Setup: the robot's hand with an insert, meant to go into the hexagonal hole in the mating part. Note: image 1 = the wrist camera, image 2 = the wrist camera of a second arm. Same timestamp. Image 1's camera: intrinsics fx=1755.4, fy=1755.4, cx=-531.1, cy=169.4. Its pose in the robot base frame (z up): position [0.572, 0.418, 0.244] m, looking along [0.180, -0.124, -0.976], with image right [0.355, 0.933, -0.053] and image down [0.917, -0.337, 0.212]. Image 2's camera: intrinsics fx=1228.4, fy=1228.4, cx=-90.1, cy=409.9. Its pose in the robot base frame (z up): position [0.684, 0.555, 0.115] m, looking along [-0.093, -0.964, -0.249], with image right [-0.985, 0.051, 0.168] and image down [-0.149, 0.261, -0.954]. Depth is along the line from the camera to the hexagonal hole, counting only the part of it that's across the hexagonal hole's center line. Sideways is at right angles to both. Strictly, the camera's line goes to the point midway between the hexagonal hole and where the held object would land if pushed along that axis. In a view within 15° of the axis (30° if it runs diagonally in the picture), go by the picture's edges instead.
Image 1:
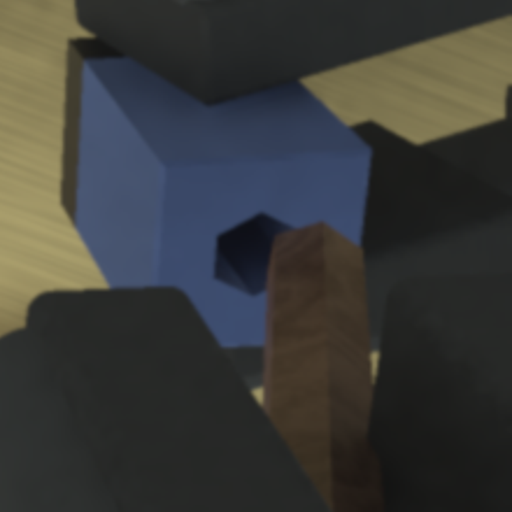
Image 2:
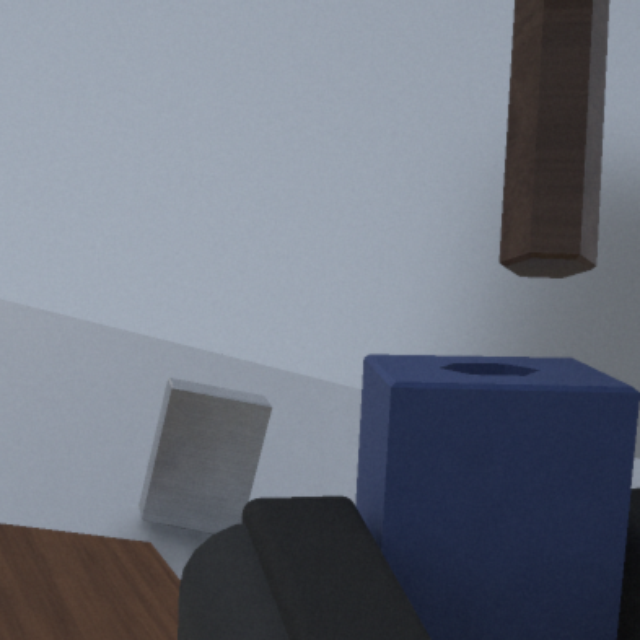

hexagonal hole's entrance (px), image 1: [257, 254]
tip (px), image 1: [314, 261]
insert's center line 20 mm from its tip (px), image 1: [316, 373]
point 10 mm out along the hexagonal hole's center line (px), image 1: [302, 311]
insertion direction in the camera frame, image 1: [0.07, -0.40, 0.92]
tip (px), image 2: [547, 268]
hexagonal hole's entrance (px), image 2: [488, 369]
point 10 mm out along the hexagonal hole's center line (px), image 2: [497, 247]
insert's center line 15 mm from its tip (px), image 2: [556, 91]
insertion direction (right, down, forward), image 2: [0.01, 0.98, 0.18]
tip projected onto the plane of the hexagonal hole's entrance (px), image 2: [538, 372]
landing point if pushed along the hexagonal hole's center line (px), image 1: [275, 215]
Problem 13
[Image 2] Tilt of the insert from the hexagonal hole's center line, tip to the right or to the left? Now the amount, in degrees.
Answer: 1° right
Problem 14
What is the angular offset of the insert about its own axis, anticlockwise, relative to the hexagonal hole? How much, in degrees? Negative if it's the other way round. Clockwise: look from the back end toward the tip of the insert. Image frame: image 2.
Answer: -5
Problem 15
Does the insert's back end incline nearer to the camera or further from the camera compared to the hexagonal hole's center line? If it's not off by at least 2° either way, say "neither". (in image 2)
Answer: further
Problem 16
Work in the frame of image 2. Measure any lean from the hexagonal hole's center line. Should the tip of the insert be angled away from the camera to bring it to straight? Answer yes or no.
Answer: yes
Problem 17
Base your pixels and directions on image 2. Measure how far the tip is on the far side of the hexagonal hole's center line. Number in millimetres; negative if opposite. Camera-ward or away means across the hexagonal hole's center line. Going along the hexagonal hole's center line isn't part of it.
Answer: -0.3
